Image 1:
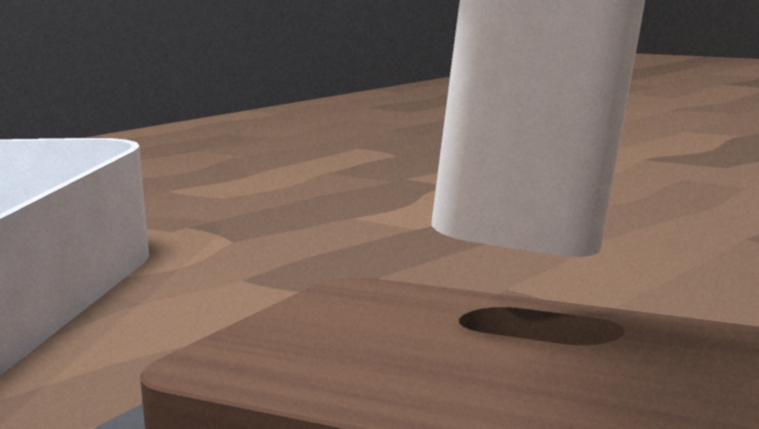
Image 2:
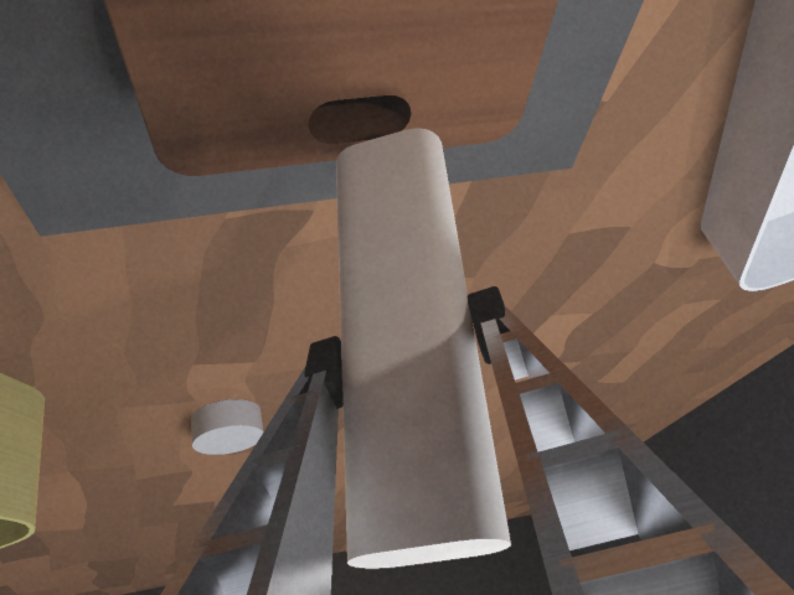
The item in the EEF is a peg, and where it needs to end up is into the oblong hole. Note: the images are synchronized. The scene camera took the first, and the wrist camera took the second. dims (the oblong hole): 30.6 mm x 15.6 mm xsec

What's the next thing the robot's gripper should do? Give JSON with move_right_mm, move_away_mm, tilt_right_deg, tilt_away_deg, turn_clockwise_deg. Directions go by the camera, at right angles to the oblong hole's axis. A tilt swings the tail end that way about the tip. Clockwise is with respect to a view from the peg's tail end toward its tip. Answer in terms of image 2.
{"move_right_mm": -4.2, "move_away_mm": -1.7, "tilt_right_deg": 9, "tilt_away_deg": 3, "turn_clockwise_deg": 21}
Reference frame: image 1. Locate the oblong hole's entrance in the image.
(539, 325)
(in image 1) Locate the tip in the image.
(515, 235)
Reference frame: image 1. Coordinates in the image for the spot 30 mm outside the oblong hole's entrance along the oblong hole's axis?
(537, 160)
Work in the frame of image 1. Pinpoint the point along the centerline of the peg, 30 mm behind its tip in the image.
(540, 69)
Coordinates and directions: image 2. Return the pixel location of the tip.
(388, 157)
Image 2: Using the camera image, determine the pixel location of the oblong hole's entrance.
(360, 120)
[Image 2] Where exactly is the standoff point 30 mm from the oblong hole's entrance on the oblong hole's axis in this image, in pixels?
(384, 194)
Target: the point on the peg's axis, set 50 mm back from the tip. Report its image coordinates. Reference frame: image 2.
(403, 307)
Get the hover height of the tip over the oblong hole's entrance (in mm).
16 mm
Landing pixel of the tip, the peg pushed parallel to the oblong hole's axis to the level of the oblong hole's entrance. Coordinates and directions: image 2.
(375, 119)
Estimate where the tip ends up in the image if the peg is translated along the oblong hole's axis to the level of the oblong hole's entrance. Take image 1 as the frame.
(517, 321)
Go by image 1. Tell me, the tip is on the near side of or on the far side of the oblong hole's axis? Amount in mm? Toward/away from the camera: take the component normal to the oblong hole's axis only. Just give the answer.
far side, 2 mm
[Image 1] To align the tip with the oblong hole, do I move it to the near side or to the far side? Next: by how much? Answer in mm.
near side, 2 mm
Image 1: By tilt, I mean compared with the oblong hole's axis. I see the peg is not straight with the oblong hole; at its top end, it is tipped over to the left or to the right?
It is tipped to the right.
